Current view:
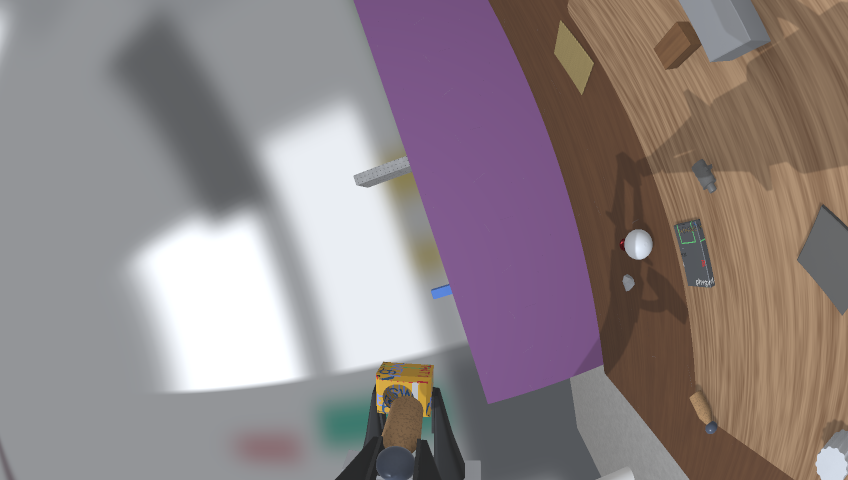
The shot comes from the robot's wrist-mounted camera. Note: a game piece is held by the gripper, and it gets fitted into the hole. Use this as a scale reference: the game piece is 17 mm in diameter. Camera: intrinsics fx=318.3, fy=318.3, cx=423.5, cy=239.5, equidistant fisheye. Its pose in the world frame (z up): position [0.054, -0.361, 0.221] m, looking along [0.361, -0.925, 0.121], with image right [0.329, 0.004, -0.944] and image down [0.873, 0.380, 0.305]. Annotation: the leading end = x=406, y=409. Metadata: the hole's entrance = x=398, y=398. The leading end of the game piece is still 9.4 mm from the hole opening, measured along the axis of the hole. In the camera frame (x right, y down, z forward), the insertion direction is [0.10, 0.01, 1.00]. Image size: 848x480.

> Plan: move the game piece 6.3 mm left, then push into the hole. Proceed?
No. Tilt the game piece's rear end 3° left and 3° to the far side, pivoting on its leading end. Then make that move, and slide it straight in.
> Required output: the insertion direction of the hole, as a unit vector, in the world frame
[0.40, -0.92, 0.03]
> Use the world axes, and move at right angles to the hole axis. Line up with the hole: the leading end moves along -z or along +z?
+z
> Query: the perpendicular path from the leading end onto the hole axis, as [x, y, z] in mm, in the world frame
[-3.2, -1.2, 5.3]
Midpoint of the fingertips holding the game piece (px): x=400, y=445
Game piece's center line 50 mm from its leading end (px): x=395, y=466
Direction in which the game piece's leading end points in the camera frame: [0.04, 0.05, 1.00]
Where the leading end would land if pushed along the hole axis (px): x=409, y=401
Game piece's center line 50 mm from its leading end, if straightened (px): x=387, y=469
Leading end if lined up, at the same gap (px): x=395, y=406
